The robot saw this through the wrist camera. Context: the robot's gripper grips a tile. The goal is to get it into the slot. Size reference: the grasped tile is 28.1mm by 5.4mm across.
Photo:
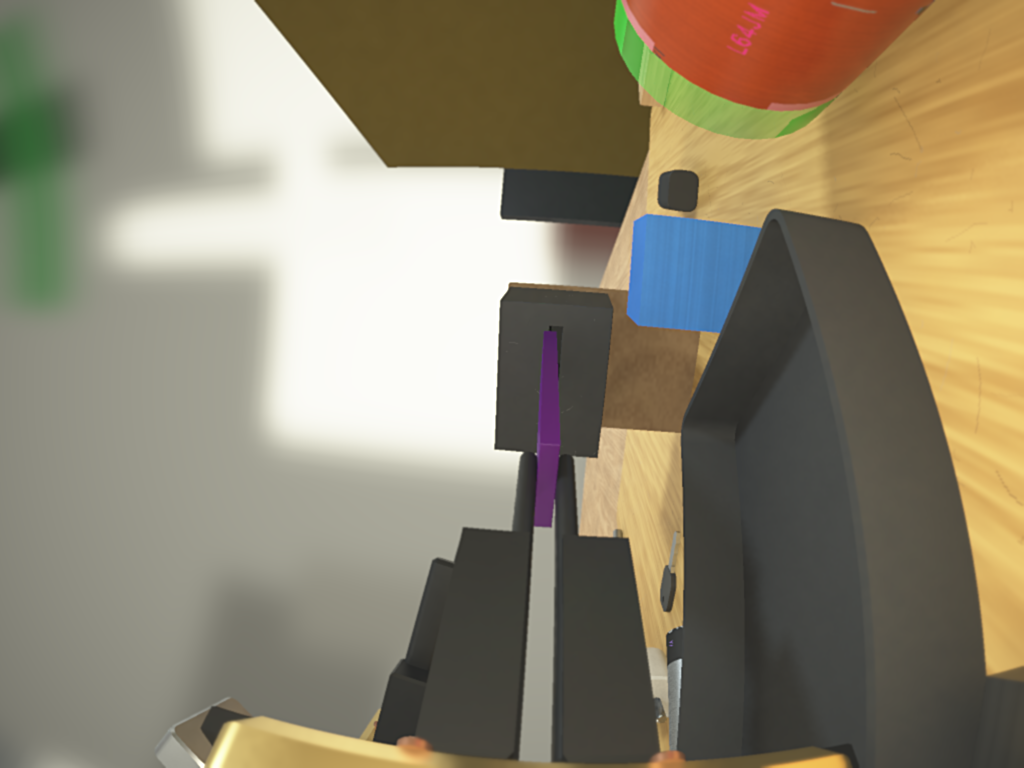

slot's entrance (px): [554, 357]
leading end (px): [547, 361]
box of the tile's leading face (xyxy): [539, 330, 556, 391]
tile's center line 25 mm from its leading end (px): [547, 384]
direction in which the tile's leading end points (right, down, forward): [0.07, -0.40, 0.92]
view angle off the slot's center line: 16.2°
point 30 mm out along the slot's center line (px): [551, 378]
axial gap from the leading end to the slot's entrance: 5 mm
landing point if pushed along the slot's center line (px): [548, 358]
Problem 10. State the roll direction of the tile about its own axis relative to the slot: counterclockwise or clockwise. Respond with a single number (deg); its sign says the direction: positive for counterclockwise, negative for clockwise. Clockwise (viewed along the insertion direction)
-0.4
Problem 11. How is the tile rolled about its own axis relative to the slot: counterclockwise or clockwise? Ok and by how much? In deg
0.4° clockwise
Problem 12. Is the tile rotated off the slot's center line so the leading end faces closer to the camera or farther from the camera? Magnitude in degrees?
4.2° closer
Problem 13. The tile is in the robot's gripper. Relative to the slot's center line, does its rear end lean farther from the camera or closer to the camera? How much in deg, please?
4.2° farther
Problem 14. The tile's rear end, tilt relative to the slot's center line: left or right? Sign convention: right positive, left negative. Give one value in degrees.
3.0
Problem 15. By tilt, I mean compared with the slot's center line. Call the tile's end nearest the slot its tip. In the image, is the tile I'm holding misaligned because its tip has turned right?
No
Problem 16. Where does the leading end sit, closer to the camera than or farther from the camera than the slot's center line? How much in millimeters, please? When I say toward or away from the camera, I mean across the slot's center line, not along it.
1 mm farther
